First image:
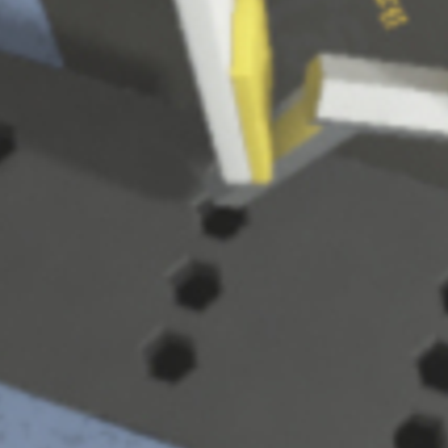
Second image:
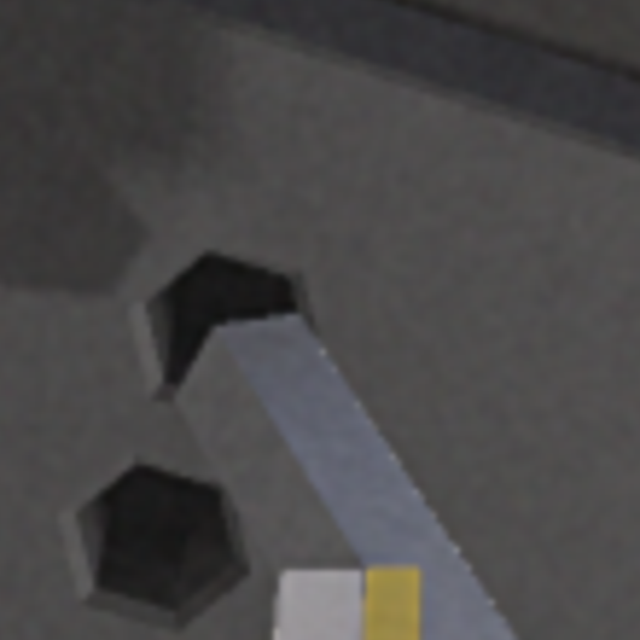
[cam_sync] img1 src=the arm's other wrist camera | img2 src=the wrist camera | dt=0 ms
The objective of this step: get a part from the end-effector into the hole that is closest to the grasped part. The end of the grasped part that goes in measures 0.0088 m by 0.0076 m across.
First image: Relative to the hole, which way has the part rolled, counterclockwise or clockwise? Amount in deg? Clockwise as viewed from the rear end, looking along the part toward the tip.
Counterclockwise, 19 degrees
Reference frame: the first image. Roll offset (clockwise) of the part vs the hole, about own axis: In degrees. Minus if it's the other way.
-19
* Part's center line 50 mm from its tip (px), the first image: (328, 108)
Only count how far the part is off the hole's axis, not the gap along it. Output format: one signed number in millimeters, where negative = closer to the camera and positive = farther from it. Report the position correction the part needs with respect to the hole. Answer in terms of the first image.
-1.2
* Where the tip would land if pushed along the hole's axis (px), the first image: (232, 203)
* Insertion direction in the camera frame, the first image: [-0.03, 0.25, 0.97]
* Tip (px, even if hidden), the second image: (254, 381)
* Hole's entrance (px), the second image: (225, 334)
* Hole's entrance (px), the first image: (220, 213)
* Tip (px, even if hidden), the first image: (227, 183)
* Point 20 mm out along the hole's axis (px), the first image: (208, 175)
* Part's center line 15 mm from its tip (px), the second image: (346, 529)
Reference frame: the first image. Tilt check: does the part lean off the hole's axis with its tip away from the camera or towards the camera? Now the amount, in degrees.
Away, 13 degrees
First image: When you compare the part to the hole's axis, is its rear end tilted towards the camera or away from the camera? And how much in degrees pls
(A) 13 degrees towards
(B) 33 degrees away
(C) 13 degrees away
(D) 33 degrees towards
A
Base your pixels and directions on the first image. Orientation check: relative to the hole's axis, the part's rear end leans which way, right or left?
Right
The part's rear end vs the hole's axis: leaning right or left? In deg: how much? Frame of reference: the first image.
Right, 17 degrees
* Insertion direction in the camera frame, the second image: [0.00, -0.37, 0.93]
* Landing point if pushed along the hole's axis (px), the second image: (264, 302)
